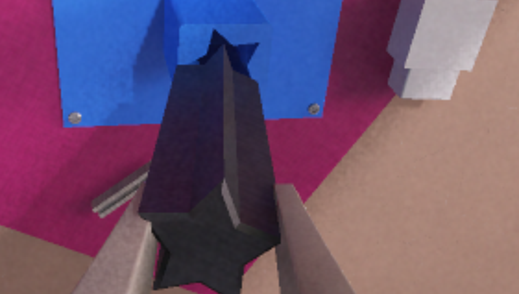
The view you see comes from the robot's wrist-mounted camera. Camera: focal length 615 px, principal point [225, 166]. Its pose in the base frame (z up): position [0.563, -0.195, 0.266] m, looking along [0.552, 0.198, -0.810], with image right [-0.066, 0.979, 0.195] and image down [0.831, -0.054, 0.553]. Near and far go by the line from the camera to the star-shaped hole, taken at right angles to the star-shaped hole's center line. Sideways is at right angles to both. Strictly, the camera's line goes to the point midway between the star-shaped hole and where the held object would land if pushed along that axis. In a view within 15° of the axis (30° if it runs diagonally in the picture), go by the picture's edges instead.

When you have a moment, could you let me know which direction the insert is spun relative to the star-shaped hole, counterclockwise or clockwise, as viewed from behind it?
Clockwise
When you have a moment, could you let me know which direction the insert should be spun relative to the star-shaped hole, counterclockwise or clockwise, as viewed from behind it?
Counterclockwise
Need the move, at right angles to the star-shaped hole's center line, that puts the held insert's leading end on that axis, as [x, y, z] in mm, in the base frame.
[-0.2, 6.5, 0.0]
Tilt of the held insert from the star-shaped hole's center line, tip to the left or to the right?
Right
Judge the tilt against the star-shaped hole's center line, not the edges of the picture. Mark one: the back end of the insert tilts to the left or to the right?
left
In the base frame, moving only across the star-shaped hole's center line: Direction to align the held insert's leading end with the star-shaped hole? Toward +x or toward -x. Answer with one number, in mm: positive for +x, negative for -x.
-0.2
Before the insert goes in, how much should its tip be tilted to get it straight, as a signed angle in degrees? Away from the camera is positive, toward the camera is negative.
-13°
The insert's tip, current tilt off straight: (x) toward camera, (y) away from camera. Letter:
y
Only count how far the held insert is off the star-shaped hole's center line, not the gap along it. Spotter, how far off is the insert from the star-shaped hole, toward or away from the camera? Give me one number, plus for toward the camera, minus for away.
+2.6 mm
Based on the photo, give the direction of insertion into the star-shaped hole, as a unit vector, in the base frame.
[0.00, 0.00, -1.00]
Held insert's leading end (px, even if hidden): [214, 84]
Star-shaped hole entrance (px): [224, 66]
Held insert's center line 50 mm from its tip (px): [212, 134]
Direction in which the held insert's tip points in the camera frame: [0.00, -0.41, 0.91]
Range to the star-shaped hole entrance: 24.2 cm
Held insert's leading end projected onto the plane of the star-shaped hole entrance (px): [207, 67]
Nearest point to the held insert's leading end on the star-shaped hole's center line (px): [232, 83]
